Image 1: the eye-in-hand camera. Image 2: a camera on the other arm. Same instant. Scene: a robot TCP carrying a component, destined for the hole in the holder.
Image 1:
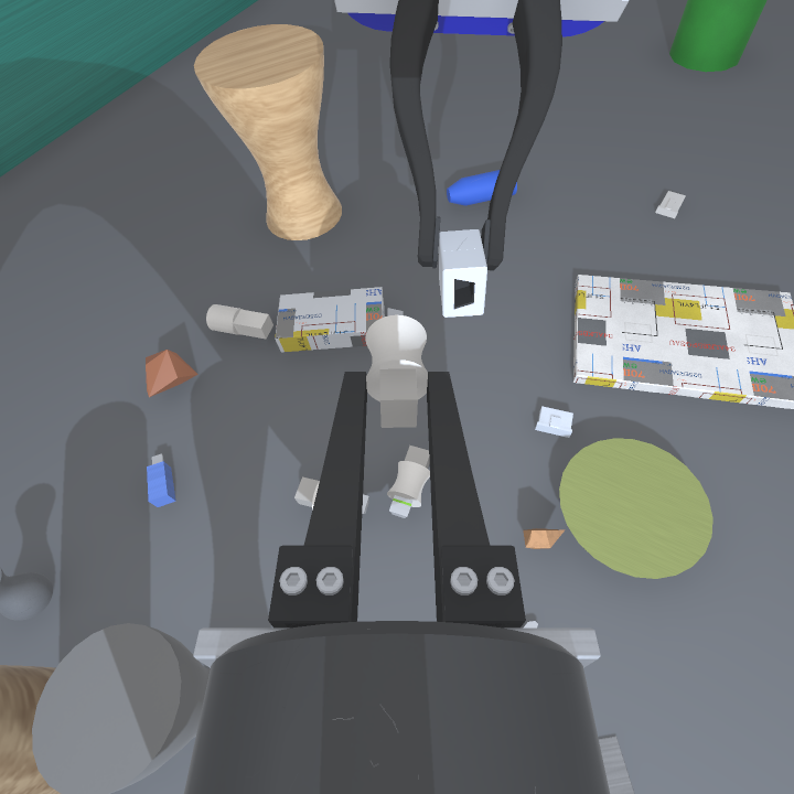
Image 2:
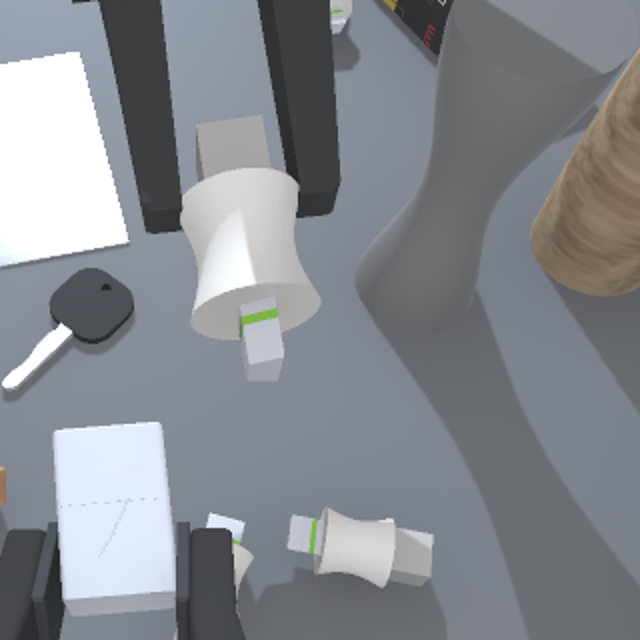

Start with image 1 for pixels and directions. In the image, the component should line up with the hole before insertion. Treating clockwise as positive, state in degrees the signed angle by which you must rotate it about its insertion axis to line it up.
-4°
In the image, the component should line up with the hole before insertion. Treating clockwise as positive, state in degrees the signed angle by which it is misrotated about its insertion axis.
+4°
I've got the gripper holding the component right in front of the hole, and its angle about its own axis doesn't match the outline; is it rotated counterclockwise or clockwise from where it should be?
It's rotated 4° clockwise from where it should be.
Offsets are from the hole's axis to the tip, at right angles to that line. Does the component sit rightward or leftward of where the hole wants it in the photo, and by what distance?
Leftward, 26 mm
